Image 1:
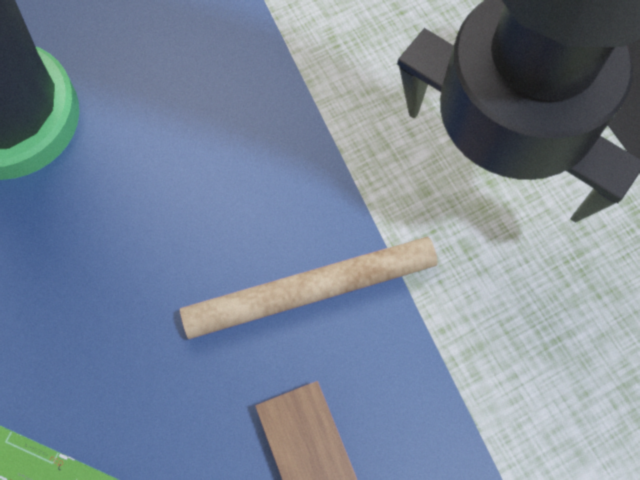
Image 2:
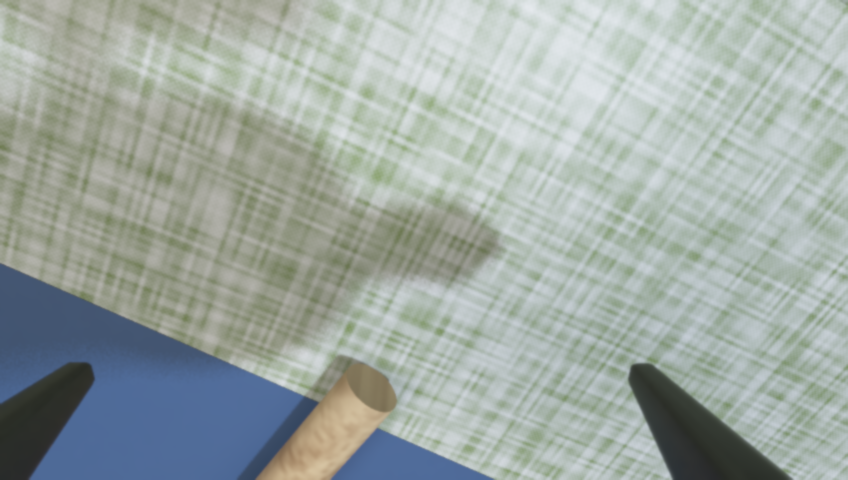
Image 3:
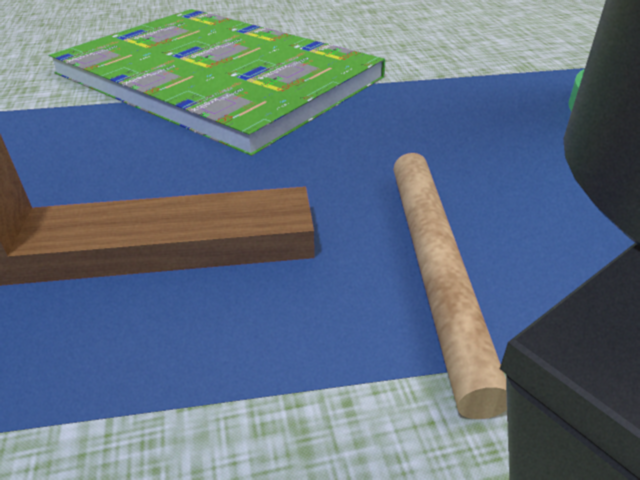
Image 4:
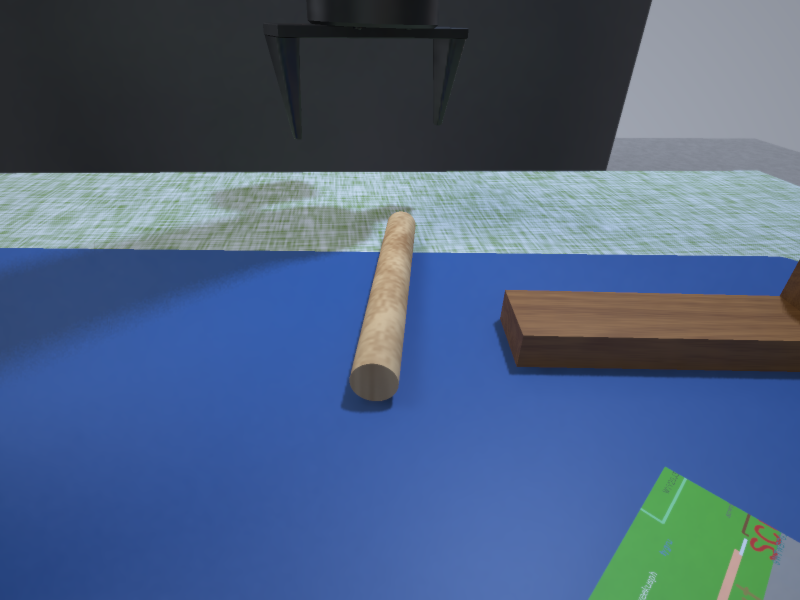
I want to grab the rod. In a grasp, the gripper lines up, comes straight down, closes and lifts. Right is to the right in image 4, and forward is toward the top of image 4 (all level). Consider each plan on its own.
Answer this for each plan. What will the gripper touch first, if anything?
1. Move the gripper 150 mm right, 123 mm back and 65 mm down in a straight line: The stepped block
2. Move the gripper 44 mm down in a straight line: Nothing
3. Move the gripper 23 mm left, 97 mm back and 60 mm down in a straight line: The rod
